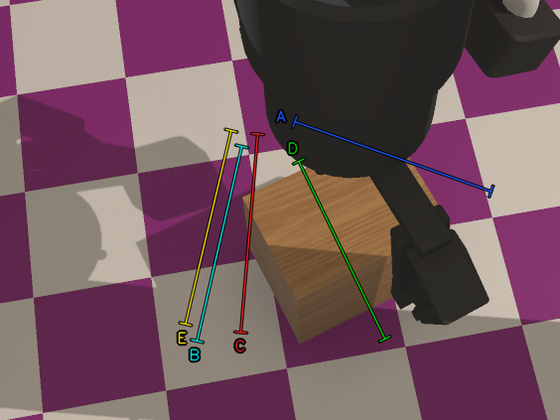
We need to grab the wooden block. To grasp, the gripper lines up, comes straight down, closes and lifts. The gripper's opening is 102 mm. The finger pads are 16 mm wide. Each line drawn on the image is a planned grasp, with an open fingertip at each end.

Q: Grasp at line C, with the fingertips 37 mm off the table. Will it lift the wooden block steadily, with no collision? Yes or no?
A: No
